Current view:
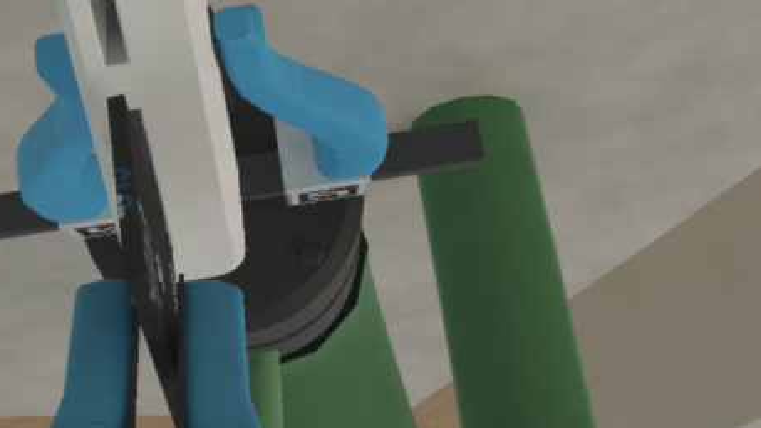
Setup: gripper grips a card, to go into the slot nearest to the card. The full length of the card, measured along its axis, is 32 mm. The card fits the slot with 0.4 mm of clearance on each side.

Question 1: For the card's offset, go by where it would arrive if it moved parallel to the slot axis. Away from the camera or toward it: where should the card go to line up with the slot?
Away from it

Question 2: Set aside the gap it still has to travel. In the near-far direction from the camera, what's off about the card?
It's too near the camera.

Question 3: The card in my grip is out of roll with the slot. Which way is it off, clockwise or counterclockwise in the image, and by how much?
Counterclockwise, by 4°.

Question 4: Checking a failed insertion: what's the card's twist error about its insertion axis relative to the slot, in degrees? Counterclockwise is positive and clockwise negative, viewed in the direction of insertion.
4°

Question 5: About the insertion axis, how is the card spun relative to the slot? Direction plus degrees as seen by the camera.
CCW 4°

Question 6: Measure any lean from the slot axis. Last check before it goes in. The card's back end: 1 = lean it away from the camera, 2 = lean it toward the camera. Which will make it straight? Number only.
1

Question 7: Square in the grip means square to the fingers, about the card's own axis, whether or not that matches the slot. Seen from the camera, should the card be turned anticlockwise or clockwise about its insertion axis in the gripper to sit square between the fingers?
Clockwise

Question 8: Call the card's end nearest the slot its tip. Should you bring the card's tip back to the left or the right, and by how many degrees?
The right, 4°

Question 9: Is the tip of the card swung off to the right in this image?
No.

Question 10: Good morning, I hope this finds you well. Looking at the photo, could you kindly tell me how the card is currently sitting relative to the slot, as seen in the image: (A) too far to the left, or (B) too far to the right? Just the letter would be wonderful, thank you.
A

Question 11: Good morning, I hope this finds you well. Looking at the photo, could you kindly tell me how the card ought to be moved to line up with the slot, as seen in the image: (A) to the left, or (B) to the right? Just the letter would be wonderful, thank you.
B

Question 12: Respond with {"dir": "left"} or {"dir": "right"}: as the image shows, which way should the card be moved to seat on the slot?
{"dir": "right"}
